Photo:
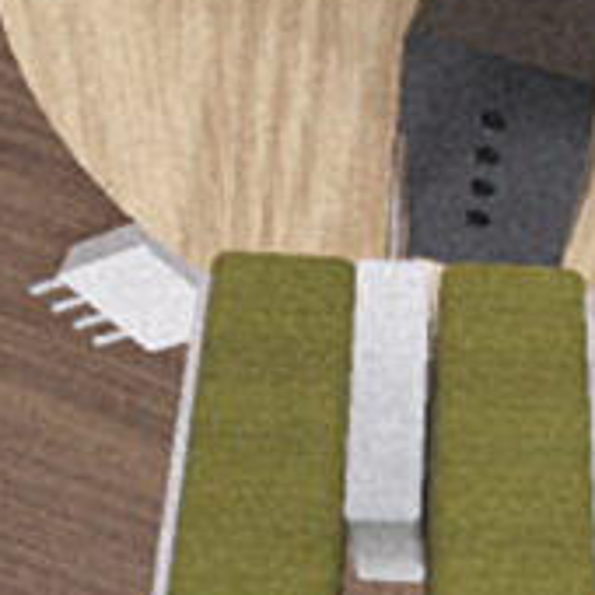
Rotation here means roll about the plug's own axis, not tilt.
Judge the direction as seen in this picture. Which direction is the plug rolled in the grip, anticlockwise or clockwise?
Anticlockwise
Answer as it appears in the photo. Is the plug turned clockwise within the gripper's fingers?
No
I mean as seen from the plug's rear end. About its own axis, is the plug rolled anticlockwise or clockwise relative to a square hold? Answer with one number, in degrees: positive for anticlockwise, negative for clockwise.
+3
